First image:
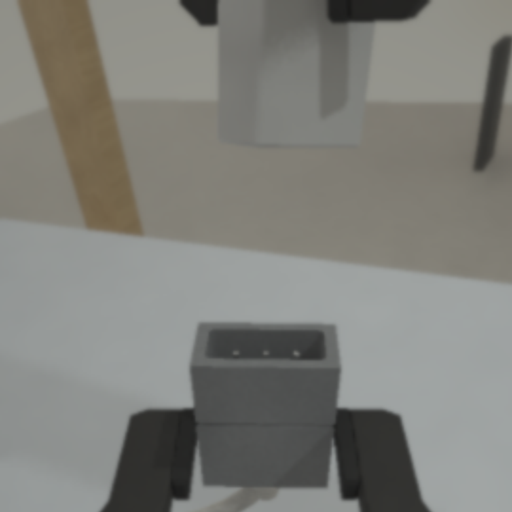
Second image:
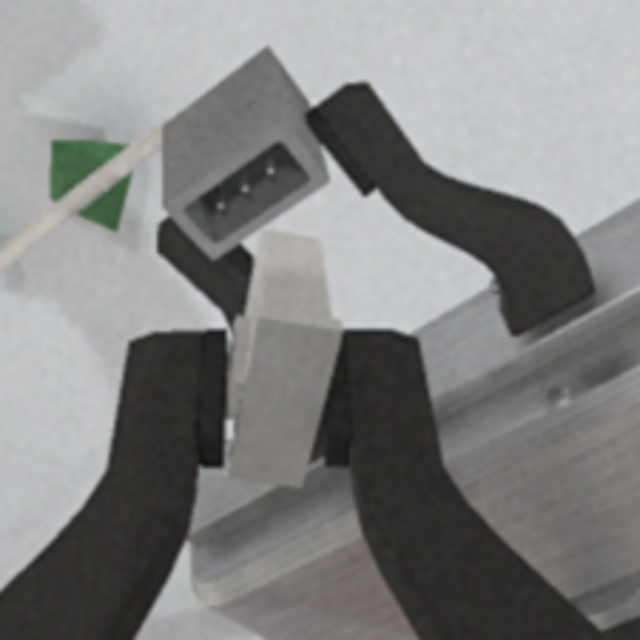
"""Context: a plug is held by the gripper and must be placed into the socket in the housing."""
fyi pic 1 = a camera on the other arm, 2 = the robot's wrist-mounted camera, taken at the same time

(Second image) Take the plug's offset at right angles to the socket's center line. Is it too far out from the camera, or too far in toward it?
Too far in toward the camera, 1.6 mm.
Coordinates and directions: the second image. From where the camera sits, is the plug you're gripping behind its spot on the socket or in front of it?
In front
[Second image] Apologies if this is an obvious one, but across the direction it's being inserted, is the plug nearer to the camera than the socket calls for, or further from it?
nearer
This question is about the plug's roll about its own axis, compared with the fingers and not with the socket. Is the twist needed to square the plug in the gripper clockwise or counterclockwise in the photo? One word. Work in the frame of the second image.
counterclockwise
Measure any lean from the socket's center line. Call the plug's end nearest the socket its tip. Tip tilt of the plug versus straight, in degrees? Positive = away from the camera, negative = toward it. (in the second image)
+12.1°
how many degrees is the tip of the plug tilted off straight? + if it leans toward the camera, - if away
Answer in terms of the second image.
-12.1°
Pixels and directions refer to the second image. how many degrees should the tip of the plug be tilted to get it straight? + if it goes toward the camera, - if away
+12.1°
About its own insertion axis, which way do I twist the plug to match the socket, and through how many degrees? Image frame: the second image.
Clockwise, through 43.5 degrees.
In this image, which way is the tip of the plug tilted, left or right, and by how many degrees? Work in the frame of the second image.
Right, 3.5 degrees
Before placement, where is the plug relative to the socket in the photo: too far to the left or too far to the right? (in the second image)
It's too far to the right.
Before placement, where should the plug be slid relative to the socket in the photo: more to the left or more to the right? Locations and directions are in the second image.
It should be slid more to the left.
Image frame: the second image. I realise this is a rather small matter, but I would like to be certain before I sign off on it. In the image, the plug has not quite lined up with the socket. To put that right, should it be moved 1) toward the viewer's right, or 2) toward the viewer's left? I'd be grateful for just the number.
2
